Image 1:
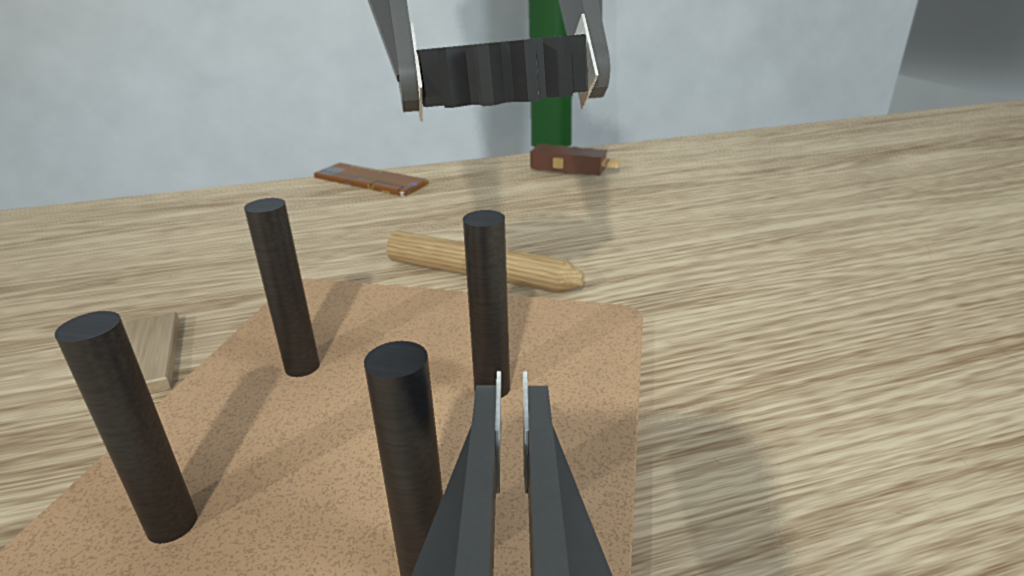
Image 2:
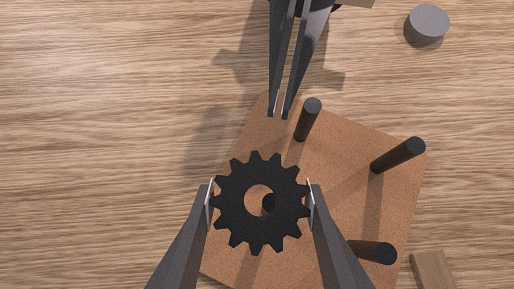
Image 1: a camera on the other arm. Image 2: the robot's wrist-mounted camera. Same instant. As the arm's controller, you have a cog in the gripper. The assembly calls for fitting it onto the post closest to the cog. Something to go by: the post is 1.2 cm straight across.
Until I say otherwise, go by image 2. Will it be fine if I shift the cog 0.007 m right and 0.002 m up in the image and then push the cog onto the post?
Not yet. Tilt the cog's tail end 8° up in the image, pivoting on its leading end. Then make that move, and push it straight on.
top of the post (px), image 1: [483, 218]
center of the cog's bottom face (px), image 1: [504, 96]
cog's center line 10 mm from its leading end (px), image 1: [500, 55]
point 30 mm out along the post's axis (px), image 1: [478, 110]
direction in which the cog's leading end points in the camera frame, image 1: [0.09, 0.93, 0.37]
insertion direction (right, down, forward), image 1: [0.02, 0.87, 0.49]
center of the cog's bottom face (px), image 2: [259, 200]
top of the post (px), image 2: [272, 202]
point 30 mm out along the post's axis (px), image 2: [274, 196]
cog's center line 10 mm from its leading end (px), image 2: [260, 201]
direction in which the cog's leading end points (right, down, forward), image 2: [-0.03, 0.17, 0.98]
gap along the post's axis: 0.033 m
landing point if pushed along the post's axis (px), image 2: [259, 206]
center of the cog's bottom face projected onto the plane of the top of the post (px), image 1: [507, 212]
